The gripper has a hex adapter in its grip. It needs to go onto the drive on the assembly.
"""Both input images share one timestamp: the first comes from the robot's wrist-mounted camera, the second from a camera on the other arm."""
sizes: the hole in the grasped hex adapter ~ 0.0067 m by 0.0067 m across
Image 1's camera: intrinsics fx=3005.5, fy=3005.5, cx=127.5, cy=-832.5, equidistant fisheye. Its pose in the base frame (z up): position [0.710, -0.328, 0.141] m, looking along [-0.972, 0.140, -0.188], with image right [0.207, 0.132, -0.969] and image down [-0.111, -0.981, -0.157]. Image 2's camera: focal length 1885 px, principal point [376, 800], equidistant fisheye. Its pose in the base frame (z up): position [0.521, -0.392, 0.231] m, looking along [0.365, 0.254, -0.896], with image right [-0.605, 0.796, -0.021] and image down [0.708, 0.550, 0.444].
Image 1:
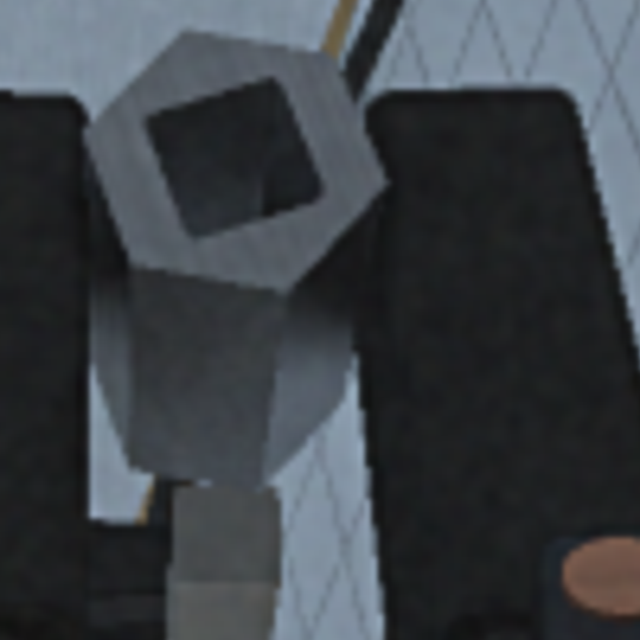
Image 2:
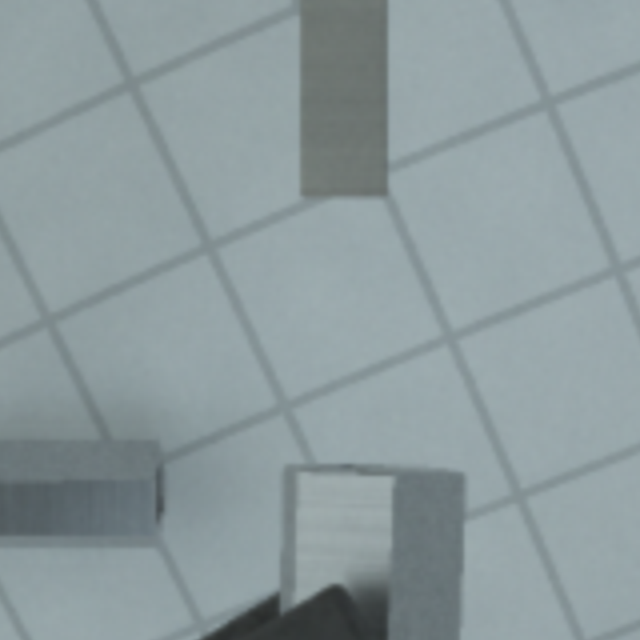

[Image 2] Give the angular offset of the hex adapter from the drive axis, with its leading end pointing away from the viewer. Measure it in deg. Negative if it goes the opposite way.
0
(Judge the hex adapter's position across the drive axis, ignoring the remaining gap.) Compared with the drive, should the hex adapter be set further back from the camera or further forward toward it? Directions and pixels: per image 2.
Further back
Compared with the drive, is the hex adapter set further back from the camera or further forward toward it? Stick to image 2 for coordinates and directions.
Further forward
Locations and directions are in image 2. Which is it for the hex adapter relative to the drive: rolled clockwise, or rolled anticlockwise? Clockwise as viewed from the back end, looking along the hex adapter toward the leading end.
anticlockwise
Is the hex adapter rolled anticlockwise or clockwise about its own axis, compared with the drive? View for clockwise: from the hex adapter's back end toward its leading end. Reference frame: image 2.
anticlockwise
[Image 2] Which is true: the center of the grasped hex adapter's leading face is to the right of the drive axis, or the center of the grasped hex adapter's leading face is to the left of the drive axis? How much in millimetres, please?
right, 2.2 mm
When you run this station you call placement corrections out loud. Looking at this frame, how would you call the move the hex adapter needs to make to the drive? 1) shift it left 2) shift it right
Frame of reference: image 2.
1
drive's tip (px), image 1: [227, 533]
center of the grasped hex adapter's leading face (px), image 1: [215, 380]
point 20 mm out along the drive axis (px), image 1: [238, 418]
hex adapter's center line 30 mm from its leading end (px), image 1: [233, 160]
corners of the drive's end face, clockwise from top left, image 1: [174, 485], [279, 485], [282, 582], [175, 583]
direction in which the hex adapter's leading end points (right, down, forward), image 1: [0.00, 0.68, 0.73]
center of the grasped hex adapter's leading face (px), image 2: [373, 467]
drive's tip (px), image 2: [343, 194]
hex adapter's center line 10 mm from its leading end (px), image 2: [369, 602]
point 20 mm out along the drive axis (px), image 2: [344, 462]
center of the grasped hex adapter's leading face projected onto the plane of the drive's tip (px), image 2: [373, 192]
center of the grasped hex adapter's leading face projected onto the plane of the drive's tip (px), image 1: [206, 501]
